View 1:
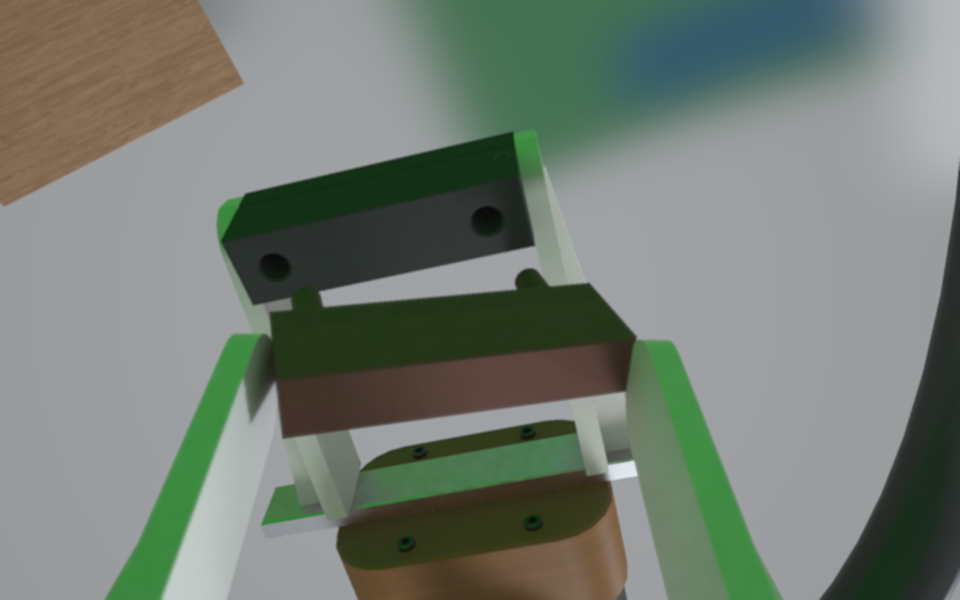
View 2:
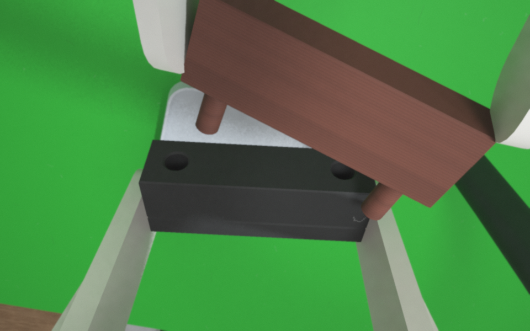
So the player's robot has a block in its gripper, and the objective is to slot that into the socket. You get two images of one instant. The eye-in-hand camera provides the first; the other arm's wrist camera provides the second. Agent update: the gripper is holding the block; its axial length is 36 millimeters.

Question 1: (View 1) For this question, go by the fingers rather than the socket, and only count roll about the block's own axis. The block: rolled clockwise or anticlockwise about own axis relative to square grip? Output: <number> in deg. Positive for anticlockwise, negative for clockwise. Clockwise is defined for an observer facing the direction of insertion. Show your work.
Across its leading end, its midline runs from (291, 299) to (539, 277)
Square in the fingers, that would run from (291, 303) to (539, 274)
So it's rolled about 2° clockwise
So: -2
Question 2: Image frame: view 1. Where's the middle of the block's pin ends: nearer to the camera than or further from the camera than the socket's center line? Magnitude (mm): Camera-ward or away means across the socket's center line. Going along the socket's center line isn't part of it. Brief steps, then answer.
View 1: leading end at (420, 288), socket at (378, 244)
View 2: leading end at (288, 169), socket at (259, 165)
Let g be the gap along the axis, d the offset away from view 1's camera, and s the offset to the right in view 1
s ≈ 10.1 mm
In view 1 it looks 7.5 mm out along the axis: 0.52 g + 0.85 d - 0.05 s = 7.5
In view 2 it looks -0.8 mm out along the axis: 0.7 g - 0.66 d - 0.28 s = -0.8
Solving: g = 7.5 mm, d = 4.8 mm
So: further, 4.8 mm
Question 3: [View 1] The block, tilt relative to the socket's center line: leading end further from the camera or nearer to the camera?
further
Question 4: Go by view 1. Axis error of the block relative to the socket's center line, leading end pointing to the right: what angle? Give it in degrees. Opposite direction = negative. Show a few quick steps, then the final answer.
Leading end at (420, 288)
30 mm back along its center line: (458, 367)
If it were straight, that would be at (413, 381)
The difference has a component of 42.9 px to the right
At about 5.55 px/mm, that's 42.9 / 5.55 = 7.7 mm
Its rear end leans asin(7.7 / 30) = 15° that way, so its leading end points to the left
So: -15
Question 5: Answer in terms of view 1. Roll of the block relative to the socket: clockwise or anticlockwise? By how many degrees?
clockwise, 18°
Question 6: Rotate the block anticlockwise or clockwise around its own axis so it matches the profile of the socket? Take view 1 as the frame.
anticlockwise
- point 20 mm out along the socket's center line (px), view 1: (369, 297)
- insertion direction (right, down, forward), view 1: [-0.01, -0.57, 0.82]
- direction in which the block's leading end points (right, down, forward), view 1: [-0.29, -0.48, 0.83]
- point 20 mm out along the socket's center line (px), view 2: (262, 110)
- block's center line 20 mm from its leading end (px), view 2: (320, 112)
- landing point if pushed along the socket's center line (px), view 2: (285, 188)
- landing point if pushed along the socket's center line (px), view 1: (422, 269)
